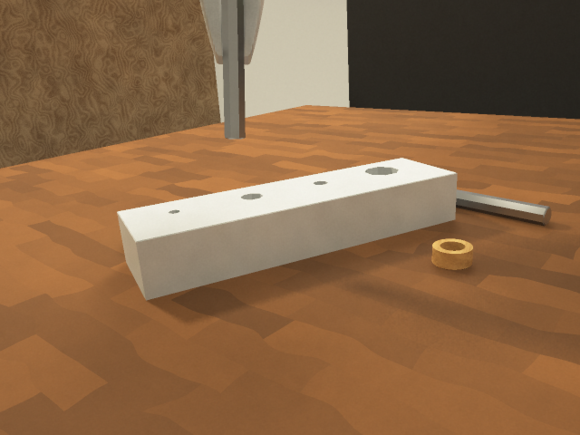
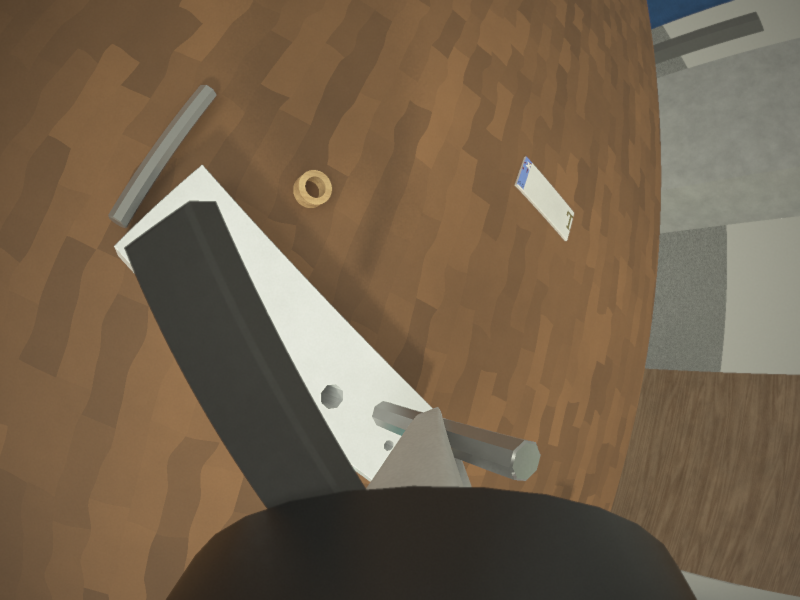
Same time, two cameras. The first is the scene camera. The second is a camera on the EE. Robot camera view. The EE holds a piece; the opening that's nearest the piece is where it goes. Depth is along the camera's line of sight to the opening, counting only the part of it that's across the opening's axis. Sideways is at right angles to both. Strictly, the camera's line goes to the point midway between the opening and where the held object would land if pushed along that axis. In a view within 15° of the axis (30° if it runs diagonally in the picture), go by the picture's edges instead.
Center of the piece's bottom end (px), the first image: [235, 138]
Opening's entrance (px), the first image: [251, 196]
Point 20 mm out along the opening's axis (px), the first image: [247, 152]
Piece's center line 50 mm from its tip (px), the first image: [232, 12]
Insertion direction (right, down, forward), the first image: [0.06, 0.94, 0.33]
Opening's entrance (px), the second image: [332, 396]
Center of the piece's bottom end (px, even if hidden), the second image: [383, 413]
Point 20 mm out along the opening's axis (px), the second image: [356, 405]
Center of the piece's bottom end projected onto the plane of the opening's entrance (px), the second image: [346, 400]
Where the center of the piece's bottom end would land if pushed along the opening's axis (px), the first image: [241, 200]
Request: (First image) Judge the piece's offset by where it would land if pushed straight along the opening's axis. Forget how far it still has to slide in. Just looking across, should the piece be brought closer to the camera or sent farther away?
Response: farther away
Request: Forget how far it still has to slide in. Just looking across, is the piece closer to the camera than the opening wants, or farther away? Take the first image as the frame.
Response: closer
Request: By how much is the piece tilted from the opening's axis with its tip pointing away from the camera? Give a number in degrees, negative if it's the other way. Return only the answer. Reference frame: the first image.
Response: -4.3
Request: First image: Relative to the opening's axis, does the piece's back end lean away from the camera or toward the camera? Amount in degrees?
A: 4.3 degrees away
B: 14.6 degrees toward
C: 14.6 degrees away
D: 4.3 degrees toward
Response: A
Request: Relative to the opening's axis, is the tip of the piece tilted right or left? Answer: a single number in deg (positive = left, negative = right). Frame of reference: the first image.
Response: 4.5
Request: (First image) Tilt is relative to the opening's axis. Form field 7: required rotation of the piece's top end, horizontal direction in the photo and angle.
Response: Left, 4.5°
